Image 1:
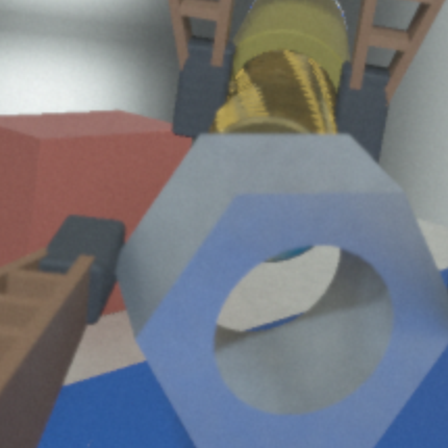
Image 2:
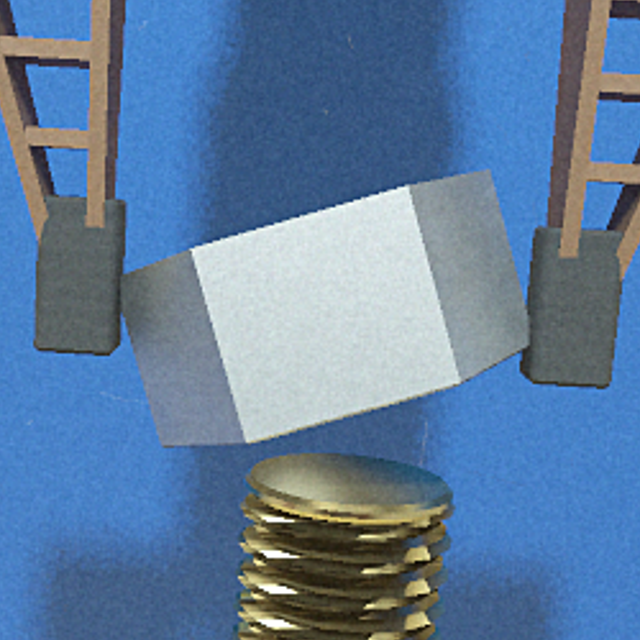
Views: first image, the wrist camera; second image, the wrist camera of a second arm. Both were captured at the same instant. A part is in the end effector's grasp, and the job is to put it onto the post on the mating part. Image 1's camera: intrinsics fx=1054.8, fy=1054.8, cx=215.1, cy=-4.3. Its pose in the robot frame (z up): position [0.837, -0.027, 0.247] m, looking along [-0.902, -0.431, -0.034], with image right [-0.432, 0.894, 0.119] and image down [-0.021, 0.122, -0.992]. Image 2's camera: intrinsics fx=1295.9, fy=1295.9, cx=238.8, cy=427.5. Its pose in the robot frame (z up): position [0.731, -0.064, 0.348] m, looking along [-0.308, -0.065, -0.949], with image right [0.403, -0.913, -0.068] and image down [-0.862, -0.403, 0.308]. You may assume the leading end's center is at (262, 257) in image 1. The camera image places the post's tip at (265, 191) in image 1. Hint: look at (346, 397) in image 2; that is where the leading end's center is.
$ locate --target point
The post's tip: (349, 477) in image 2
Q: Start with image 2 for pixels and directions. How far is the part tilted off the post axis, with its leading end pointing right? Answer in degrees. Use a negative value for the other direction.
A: 20

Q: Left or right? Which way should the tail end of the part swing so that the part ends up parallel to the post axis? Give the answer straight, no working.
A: Right

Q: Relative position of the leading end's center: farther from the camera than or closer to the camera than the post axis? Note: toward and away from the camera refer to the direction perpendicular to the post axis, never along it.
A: Farther

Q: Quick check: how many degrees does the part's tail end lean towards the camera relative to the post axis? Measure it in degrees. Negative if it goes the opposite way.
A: -5

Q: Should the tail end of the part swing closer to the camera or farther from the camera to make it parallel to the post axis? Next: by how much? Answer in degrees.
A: 5 degrees closer

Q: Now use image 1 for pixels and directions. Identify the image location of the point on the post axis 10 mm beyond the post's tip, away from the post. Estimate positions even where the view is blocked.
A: (261, 212)

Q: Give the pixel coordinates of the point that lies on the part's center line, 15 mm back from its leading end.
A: (292, 310)

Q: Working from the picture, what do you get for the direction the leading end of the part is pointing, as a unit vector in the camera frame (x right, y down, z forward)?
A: [-0.23, -0.24, 0.94]

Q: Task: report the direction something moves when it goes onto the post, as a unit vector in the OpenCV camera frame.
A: [0.10, -0.11, 0.99]

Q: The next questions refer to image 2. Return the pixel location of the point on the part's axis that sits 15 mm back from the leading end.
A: (311, 270)

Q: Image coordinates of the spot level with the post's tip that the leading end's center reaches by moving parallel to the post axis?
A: (341, 460)

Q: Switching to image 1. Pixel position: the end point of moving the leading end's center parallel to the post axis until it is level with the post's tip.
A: (264, 239)

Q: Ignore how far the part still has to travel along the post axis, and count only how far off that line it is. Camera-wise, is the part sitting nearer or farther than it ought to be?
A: farther

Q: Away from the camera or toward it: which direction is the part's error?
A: Away from the camera.
